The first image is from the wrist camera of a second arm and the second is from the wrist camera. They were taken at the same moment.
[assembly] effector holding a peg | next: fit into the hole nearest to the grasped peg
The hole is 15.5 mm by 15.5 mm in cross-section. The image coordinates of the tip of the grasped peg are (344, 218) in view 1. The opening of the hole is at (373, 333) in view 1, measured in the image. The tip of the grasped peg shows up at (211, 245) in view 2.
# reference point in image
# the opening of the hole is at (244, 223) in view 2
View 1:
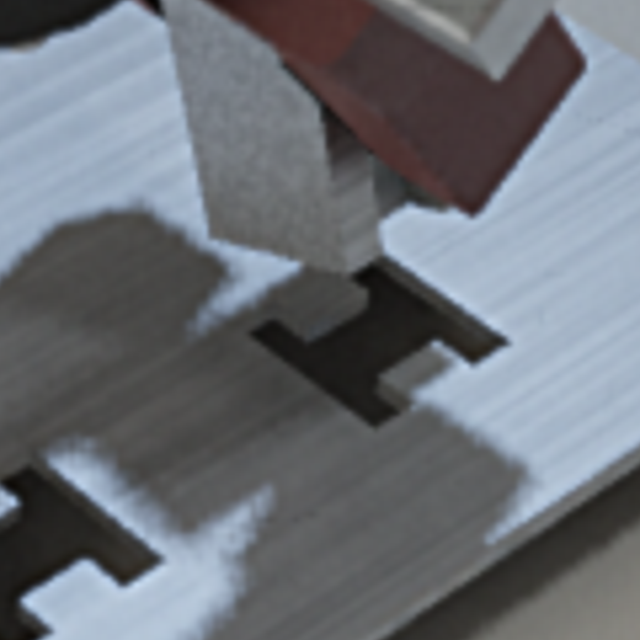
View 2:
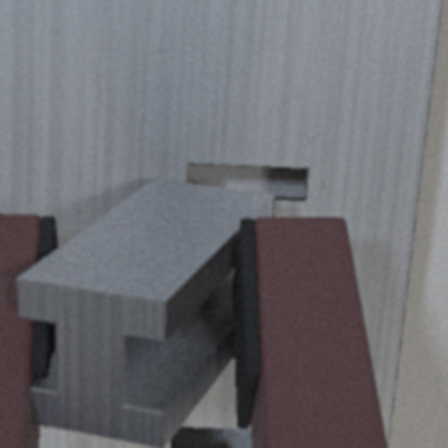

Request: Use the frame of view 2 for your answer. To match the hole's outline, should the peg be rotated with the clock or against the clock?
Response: with
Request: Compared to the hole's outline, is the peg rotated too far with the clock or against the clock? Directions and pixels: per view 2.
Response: against
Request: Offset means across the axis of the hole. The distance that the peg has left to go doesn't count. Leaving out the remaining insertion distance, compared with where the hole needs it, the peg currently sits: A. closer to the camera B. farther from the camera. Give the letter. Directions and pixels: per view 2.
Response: A
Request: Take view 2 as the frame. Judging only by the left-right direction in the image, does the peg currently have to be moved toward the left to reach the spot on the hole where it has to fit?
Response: No
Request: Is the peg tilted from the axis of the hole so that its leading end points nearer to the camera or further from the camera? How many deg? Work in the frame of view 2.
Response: Further, 5°
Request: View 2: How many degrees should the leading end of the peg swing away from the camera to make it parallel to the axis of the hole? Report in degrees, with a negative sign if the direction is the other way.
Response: -5
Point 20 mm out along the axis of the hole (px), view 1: (402, 135)
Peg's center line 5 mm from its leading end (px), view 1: (334, 160)
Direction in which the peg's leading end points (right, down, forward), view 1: [0.22, 0.85, 0.48]
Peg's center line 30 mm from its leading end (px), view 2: (116, 337)
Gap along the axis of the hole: 9 mm
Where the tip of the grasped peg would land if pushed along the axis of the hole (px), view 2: (208, 221)
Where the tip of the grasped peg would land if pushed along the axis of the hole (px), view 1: (333, 303)
